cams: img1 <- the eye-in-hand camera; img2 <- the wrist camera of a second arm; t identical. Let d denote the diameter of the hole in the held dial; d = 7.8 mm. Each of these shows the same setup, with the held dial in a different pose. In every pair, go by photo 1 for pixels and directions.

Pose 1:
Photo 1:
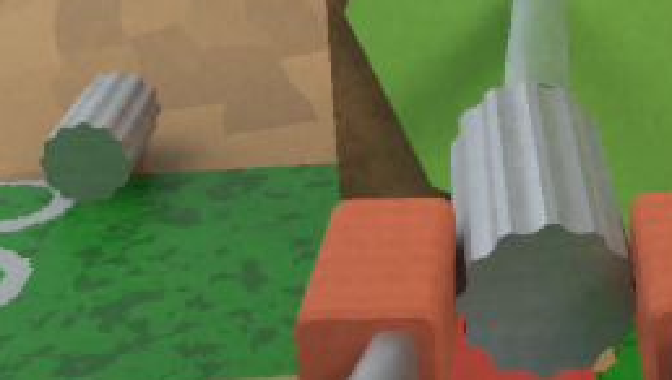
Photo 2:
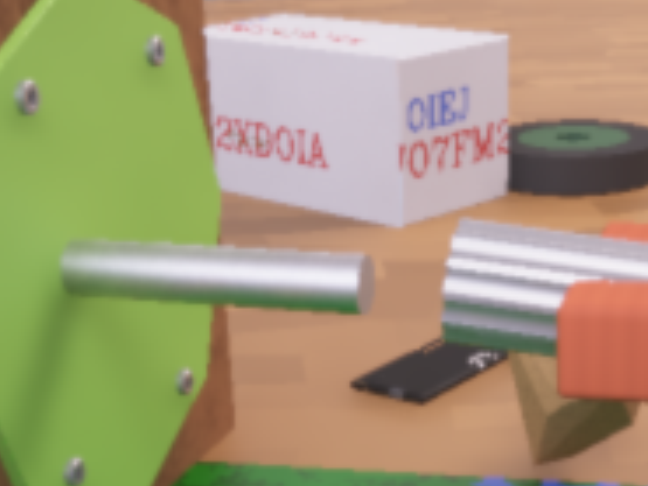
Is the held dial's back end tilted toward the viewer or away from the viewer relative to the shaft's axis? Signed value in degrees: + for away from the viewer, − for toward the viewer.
6
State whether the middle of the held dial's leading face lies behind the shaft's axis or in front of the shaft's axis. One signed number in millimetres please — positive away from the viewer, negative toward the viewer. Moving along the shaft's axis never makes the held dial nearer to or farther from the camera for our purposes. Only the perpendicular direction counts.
-1.4

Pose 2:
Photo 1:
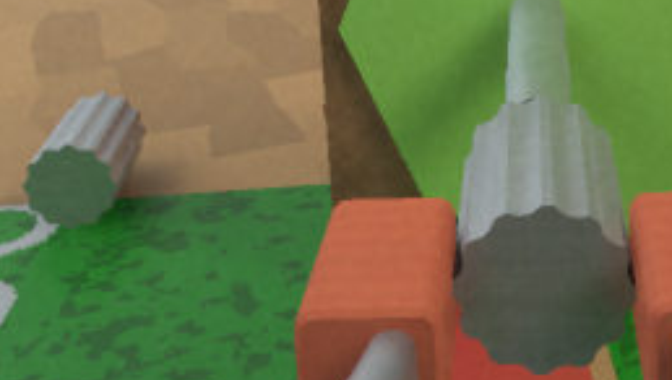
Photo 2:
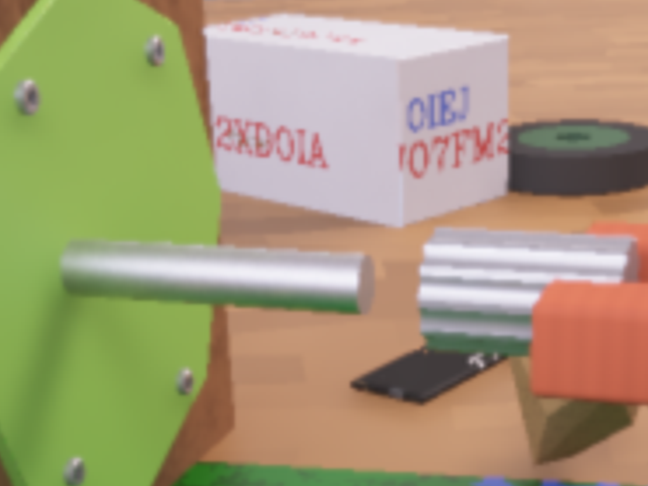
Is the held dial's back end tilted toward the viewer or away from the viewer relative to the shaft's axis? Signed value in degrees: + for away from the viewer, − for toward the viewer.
0
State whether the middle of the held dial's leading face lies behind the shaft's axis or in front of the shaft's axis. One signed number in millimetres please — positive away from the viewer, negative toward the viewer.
0.0

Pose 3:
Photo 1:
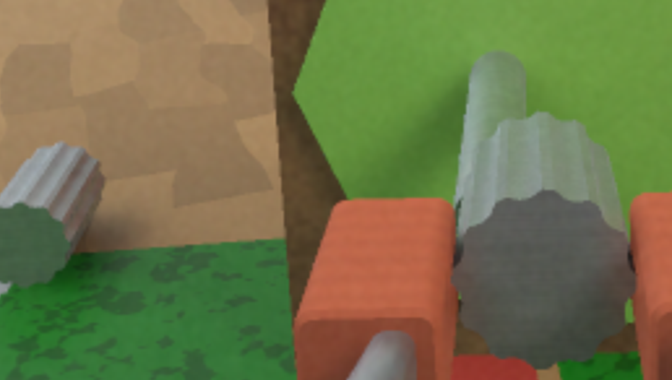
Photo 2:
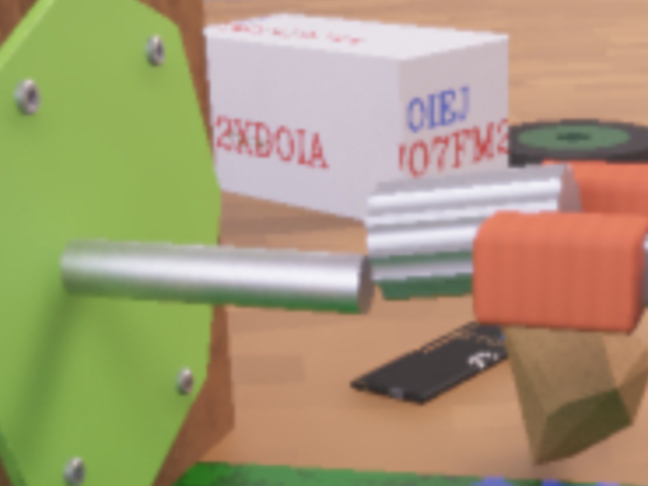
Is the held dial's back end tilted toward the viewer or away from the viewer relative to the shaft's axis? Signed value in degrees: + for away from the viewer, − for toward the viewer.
-7
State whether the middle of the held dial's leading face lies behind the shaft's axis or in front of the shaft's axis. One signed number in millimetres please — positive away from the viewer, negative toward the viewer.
-4.4

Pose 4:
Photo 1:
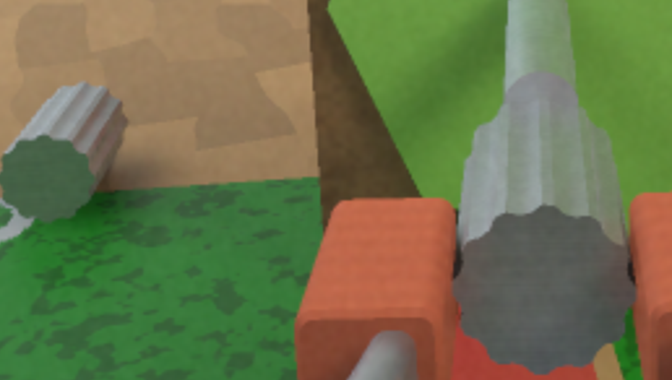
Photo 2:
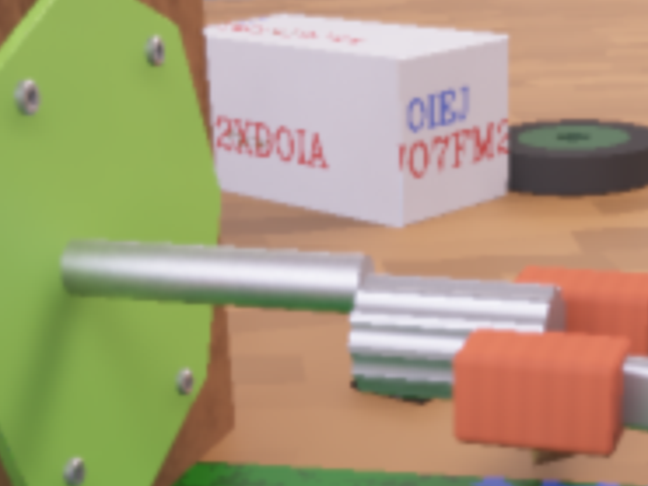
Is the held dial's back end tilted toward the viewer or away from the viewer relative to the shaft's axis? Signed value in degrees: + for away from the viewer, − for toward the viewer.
0
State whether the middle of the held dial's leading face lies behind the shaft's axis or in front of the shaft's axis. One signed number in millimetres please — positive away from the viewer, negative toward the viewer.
6.2

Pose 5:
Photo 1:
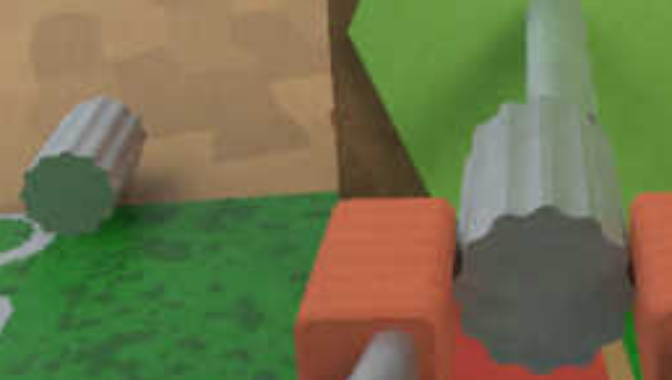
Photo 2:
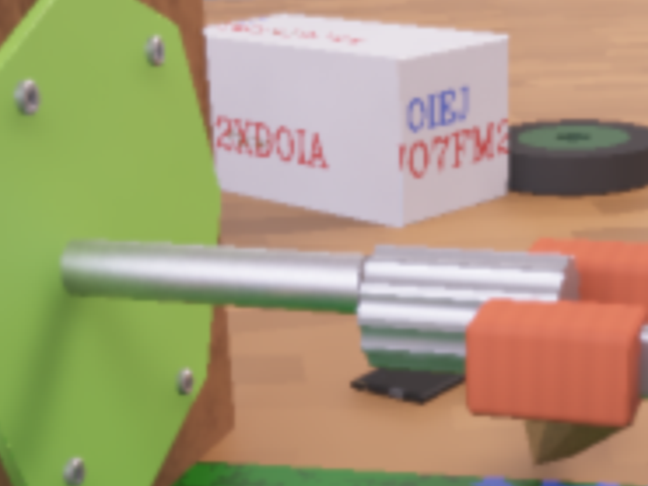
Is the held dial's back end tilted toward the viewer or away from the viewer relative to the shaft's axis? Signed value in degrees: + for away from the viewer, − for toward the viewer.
0
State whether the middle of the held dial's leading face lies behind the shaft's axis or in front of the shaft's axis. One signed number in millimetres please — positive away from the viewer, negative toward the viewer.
1.8
